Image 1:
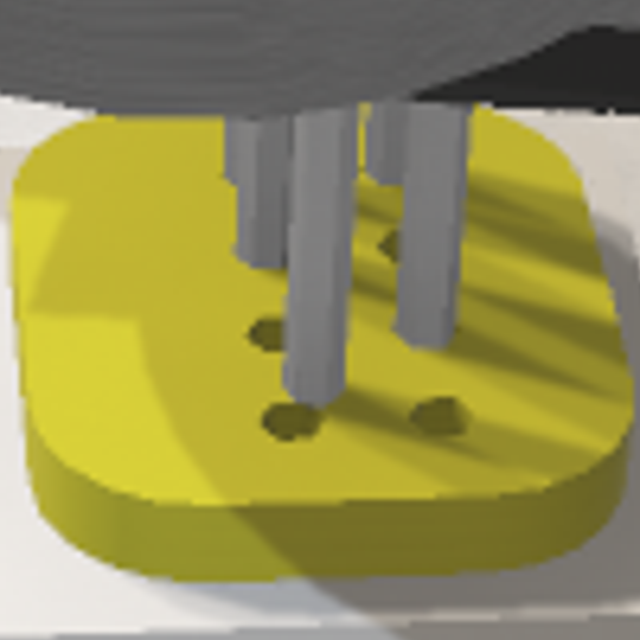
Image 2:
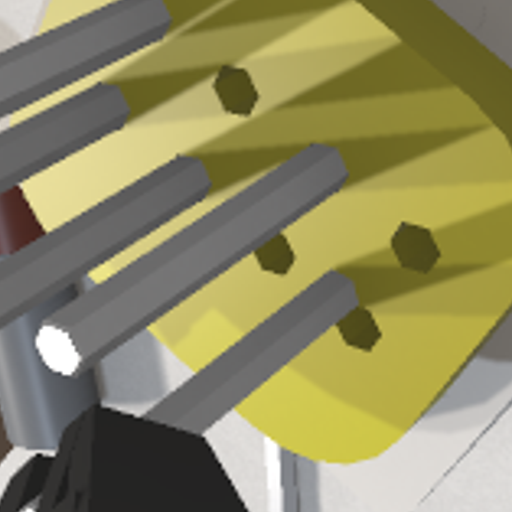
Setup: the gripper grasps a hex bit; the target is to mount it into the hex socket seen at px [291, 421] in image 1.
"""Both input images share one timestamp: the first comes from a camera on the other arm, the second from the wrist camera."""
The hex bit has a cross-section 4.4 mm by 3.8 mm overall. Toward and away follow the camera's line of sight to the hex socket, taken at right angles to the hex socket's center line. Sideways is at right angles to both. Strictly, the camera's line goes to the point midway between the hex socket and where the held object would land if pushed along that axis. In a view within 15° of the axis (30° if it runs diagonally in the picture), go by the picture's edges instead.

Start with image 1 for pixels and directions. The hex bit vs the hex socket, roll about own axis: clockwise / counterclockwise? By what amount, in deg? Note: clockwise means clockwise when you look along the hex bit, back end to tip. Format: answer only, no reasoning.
Clockwise, 13°

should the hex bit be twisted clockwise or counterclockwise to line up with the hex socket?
counterclockwise

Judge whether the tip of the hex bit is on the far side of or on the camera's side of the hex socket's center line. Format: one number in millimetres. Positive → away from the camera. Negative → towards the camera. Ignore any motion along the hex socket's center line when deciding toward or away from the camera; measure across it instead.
3.4

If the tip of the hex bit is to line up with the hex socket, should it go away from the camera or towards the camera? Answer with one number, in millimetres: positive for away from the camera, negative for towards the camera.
-3.4
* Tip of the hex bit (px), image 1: (313, 391)
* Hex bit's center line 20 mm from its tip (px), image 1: (325, 158)
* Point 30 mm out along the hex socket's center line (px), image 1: (309, 63)
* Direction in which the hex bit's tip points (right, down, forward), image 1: [-0.02, 0.77, 0.64]
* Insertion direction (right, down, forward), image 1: [-0.02, 0.77, 0.64]
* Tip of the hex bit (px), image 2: (338, 291)
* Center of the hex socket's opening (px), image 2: (357, 327)
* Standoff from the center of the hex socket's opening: 0.1 mm
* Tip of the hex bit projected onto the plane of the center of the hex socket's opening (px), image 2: (339, 290)
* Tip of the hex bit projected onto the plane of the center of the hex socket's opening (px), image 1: (312, 392)
